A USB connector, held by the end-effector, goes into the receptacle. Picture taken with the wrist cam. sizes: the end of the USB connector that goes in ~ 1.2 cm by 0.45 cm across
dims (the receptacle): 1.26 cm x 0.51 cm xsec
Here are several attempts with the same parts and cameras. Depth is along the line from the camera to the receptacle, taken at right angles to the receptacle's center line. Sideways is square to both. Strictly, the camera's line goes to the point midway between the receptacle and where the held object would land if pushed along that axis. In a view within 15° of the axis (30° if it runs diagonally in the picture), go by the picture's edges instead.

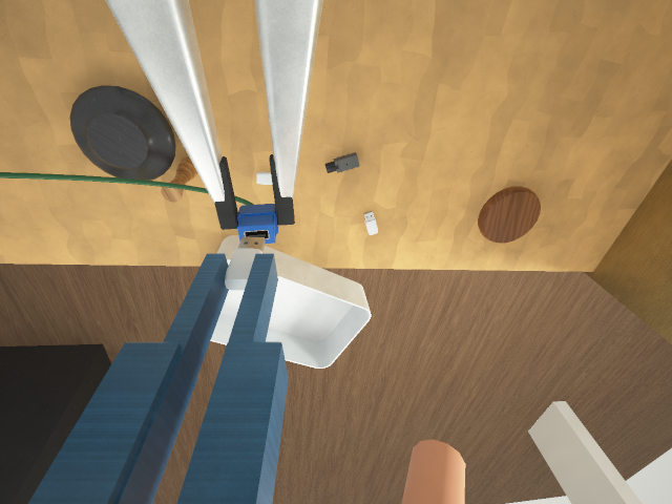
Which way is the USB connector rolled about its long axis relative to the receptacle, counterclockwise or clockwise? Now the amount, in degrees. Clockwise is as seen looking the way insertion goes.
1.1 deg clockwise
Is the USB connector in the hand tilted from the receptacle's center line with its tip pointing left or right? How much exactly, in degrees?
6.2 deg right
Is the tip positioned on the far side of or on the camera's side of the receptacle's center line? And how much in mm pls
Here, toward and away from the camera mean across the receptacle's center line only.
1.1 mm to the camera's side
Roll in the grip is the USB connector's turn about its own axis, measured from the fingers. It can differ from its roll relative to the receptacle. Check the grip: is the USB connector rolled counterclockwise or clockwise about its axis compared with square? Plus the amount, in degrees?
1.1 deg clockwise
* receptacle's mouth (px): (256, 235)

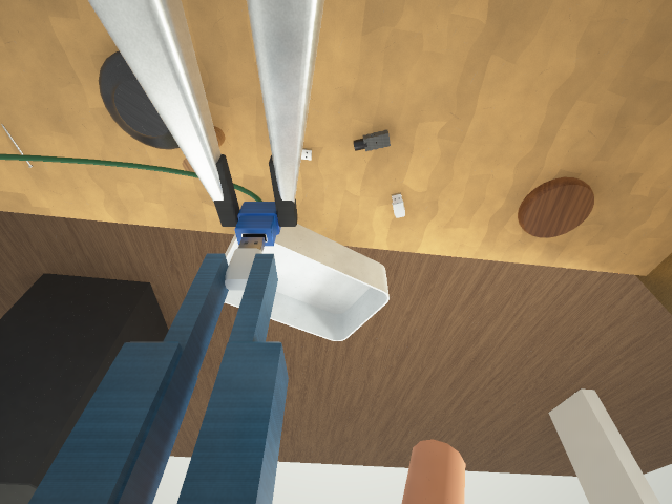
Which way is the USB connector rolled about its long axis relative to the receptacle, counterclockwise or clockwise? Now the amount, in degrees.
0.0 deg
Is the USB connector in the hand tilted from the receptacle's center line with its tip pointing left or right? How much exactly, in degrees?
0.0 deg
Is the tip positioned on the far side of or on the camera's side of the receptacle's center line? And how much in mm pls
0.0 mm
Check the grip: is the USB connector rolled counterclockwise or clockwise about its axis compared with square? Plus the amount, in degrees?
0.0 deg
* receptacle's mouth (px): (254, 238)

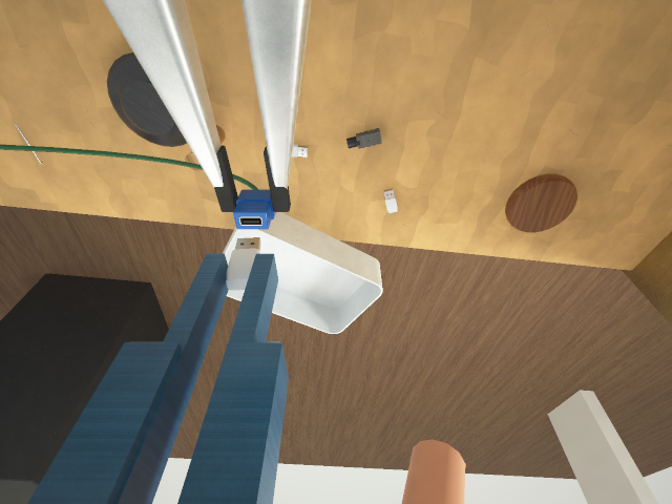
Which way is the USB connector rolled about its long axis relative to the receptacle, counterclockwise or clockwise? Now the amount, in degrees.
0.0 deg
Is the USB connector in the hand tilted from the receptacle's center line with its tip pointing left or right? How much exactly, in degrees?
4.7 deg left
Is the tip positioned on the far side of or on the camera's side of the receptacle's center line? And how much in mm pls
4.8 mm to the camera's side
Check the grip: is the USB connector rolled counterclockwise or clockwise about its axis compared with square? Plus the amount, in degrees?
0.0 deg
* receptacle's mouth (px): (251, 221)

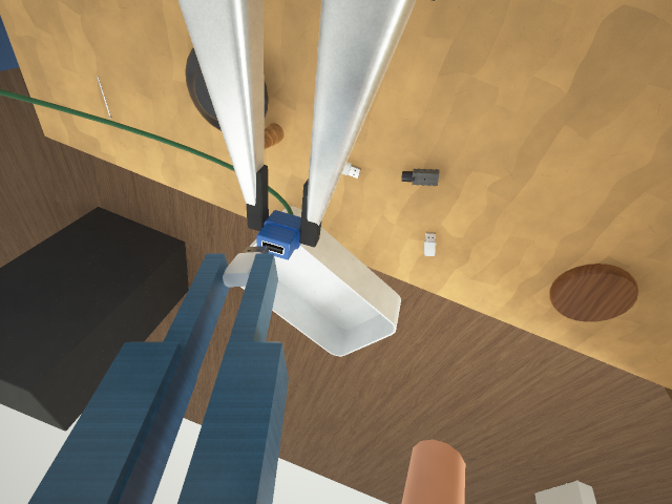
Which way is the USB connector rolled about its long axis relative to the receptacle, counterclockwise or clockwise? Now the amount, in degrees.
17.0 deg counterclockwise
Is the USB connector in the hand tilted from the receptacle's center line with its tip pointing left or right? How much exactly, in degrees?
1.4 deg left
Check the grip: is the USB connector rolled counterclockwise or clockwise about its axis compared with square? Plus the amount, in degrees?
5.4 deg counterclockwise
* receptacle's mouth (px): (272, 247)
